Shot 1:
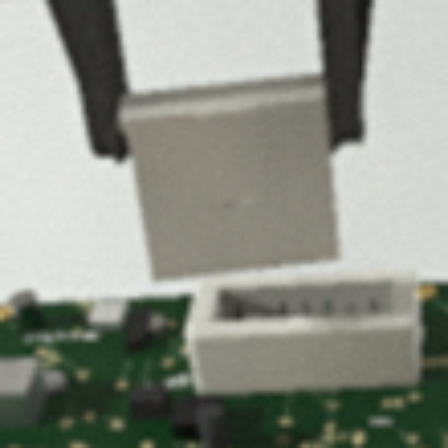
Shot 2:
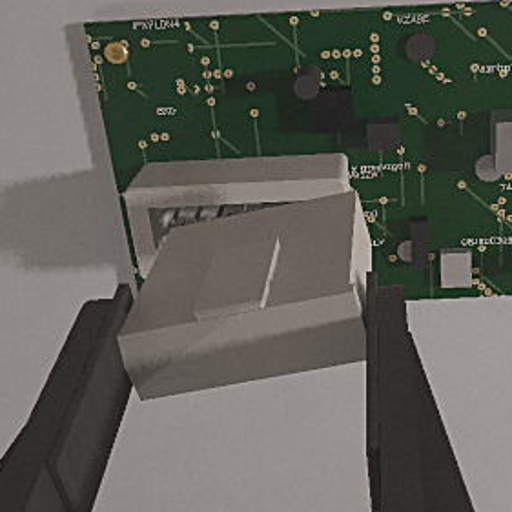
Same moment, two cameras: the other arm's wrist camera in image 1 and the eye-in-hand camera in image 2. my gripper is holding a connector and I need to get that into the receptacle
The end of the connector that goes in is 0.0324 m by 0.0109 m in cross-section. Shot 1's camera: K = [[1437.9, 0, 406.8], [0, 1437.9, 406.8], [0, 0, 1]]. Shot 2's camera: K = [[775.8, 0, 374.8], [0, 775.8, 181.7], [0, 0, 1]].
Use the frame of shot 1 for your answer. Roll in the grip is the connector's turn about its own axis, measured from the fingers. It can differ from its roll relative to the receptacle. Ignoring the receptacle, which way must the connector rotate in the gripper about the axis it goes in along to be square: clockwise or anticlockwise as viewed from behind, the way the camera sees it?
clockwise

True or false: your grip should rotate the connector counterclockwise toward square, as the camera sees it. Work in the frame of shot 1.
False

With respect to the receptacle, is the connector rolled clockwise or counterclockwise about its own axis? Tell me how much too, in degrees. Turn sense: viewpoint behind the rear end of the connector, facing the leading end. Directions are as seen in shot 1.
10 deg counterclockwise

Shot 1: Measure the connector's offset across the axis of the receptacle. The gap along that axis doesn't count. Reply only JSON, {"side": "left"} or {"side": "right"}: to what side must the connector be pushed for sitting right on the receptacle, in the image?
{"side": "right"}

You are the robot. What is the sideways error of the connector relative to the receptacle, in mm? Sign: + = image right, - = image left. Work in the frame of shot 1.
-9.0 mm

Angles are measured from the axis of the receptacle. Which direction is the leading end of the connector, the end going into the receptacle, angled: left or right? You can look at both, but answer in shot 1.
left

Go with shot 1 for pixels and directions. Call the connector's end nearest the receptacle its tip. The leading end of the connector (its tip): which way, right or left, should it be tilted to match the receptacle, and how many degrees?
Right, 2°

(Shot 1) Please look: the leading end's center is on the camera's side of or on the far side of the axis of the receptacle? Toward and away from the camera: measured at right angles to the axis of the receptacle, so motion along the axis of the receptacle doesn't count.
Camera's side

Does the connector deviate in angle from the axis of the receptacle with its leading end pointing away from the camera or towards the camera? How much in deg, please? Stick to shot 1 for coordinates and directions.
3 deg towards

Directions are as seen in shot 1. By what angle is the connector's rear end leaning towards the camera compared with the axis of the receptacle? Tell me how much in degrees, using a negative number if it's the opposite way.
-3
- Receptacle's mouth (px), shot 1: [303, 300]
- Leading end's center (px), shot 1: [245, 258]
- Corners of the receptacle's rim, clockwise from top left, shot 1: [217, 288], [394, 279], [392, 313], [209, 322]
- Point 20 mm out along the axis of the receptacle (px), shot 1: [289, 203]
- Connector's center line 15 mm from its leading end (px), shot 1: [235, 179]
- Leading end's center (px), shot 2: [272, 235]
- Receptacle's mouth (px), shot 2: [239, 231]
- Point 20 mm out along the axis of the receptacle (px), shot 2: [220, 287]
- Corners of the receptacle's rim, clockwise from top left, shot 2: [147, 208], [324, 199], [329, 254], [157, 262]
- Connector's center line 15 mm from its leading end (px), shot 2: [259, 286]
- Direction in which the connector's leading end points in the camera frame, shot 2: [0.01, -0.45, 0.89]
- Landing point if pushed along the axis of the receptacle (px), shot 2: [280, 204]
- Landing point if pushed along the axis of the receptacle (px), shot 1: [255, 318]
